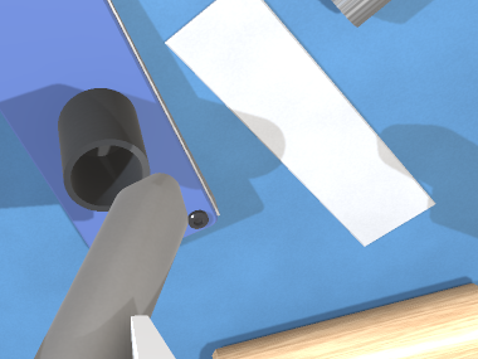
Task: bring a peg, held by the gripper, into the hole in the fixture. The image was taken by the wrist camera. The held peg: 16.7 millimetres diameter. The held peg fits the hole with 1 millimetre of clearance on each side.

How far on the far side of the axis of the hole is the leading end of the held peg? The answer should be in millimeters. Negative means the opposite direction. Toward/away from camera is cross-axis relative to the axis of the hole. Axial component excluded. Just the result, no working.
-12.1
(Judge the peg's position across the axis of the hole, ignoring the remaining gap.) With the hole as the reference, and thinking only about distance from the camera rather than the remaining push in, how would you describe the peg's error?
Closer to the camera than the target
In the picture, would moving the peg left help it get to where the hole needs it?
Yes
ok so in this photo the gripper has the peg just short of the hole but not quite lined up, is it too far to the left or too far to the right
too far to the right
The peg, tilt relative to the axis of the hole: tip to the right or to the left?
right
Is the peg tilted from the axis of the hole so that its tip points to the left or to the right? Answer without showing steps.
right
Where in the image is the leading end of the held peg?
[162, 187]
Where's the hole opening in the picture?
[106, 176]
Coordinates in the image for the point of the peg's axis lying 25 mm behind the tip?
[129, 259]
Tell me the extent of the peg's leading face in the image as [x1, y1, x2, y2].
[145, 172, 180, 201]
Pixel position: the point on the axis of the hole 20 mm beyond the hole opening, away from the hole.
[114, 222]
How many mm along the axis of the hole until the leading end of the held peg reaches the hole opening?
26.9 mm
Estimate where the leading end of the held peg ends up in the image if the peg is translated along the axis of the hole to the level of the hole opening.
[146, 125]
